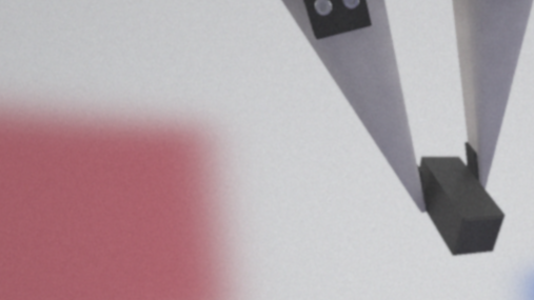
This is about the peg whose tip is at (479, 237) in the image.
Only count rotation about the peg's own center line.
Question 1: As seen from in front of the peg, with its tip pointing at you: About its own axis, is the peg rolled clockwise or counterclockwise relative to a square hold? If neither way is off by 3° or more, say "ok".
clockwise
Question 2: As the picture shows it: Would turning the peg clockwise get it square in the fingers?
no
